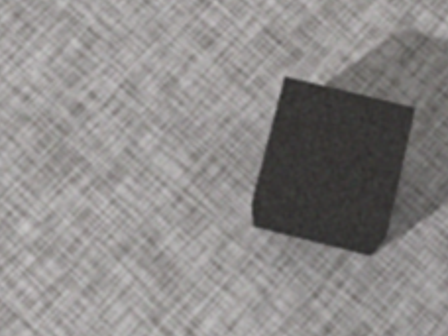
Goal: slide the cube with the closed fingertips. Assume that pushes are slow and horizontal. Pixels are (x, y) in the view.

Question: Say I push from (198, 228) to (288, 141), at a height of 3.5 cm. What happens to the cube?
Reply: It slides, and turns clockwise by about 25° (seen from above).
